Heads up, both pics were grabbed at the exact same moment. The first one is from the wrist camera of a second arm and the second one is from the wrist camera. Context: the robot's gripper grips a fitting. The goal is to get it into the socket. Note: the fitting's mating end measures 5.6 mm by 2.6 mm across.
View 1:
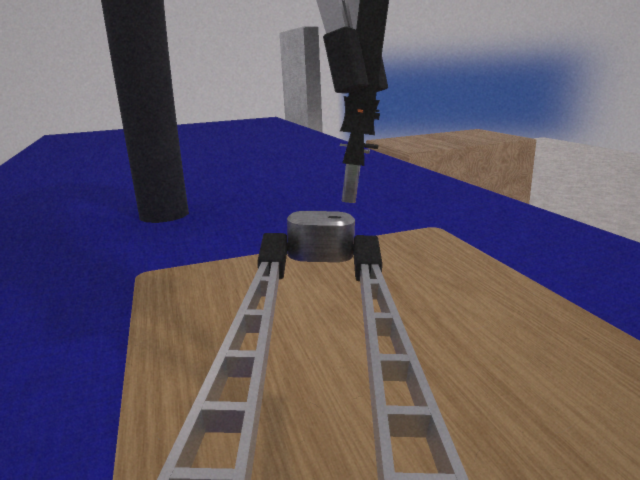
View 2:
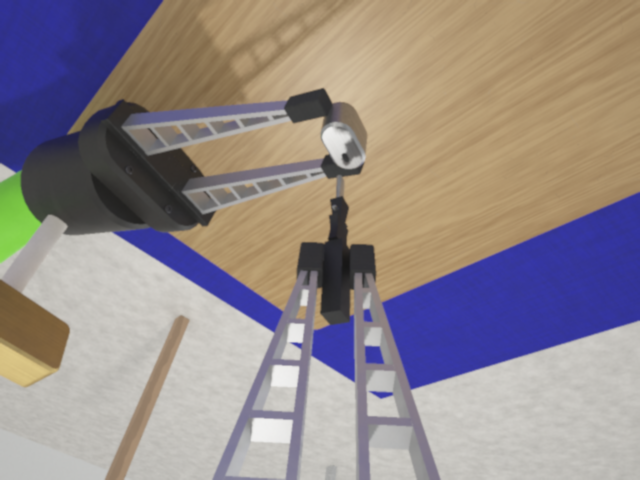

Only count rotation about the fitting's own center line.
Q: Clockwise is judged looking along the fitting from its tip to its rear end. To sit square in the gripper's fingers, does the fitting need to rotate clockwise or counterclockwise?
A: Counterclockwise
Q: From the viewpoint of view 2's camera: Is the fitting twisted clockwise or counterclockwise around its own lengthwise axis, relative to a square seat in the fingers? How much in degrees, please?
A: Counterclockwise, 23.3 degrees
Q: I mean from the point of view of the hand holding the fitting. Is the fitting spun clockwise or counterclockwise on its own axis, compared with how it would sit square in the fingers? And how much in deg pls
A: Counterclockwise, 23.3 degrees
